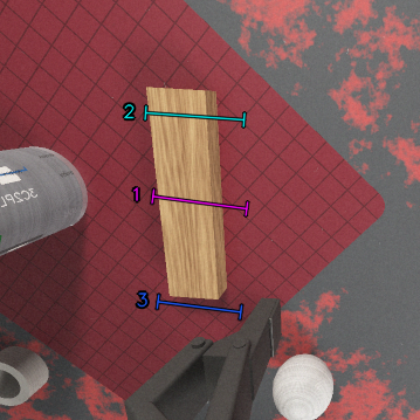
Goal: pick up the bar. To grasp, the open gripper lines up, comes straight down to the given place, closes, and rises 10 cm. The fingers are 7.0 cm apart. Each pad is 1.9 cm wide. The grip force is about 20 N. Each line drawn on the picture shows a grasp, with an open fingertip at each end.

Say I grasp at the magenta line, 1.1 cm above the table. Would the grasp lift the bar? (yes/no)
yes
